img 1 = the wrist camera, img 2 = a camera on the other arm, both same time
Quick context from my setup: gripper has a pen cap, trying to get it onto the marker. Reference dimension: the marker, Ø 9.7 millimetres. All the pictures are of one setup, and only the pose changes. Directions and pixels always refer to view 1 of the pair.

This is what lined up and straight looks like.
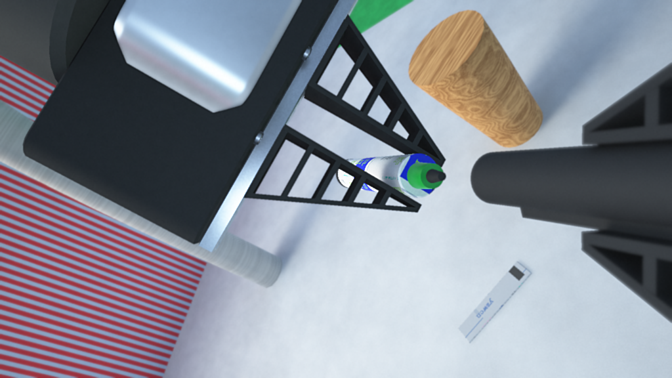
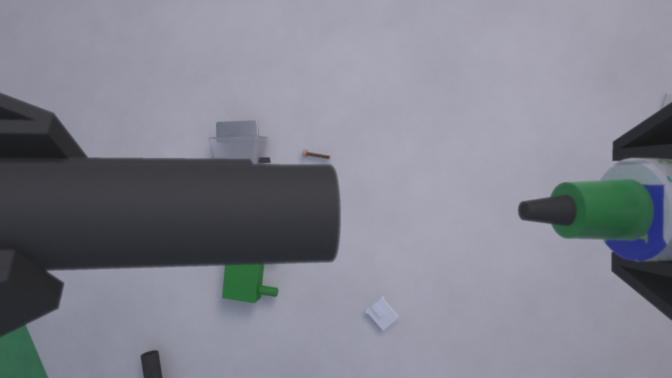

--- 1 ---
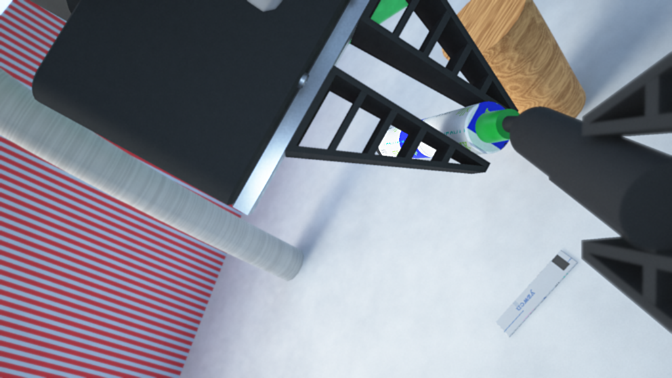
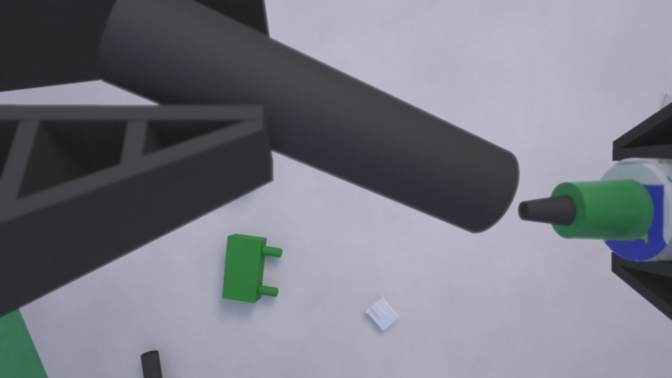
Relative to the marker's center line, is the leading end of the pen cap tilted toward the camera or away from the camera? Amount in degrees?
away, 18°
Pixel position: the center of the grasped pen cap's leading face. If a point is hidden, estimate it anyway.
[536, 132]
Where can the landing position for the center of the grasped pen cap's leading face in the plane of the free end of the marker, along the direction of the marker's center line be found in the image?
[525, 133]

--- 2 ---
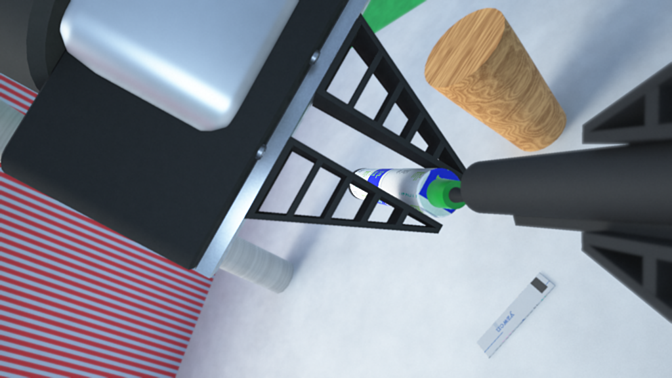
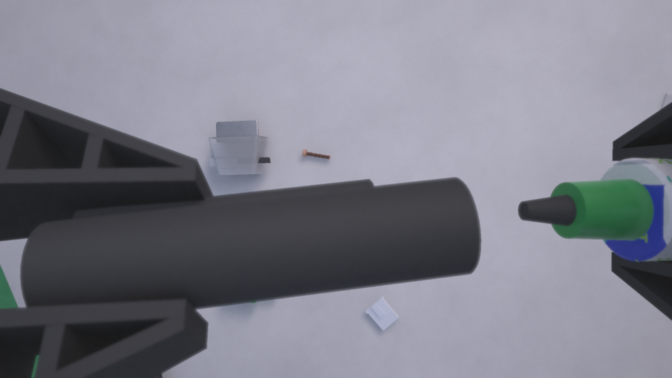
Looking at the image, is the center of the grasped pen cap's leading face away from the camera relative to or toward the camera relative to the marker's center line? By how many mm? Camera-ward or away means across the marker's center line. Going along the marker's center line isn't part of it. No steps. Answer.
toward, 2.2 mm
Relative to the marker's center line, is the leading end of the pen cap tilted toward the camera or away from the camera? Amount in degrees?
toward, 7°
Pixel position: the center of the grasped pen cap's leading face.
[482, 187]
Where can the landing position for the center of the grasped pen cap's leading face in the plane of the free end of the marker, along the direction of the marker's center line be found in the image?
[461, 185]
